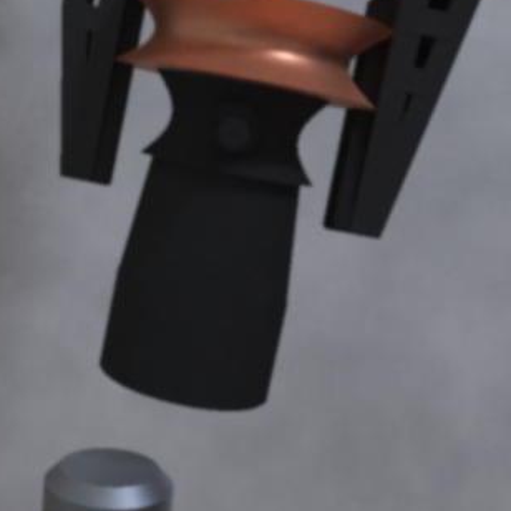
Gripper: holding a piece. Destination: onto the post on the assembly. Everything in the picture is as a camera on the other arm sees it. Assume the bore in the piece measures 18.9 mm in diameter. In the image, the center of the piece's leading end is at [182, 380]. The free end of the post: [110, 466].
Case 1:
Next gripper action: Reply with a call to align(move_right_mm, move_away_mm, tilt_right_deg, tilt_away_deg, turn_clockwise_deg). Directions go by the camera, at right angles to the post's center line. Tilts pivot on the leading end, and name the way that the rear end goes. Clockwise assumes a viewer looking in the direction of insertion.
align(-9.1, -8.6, -7, 0, 0)

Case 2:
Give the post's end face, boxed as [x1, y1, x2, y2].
[59, 448, 159, 487]

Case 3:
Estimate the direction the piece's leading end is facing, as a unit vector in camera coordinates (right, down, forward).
[-0.19, 0.98, 0.11]

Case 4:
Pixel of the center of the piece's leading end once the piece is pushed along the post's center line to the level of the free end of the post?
[177, 448]

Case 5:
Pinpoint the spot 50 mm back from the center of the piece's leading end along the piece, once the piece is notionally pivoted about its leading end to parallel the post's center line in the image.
[210, 25]
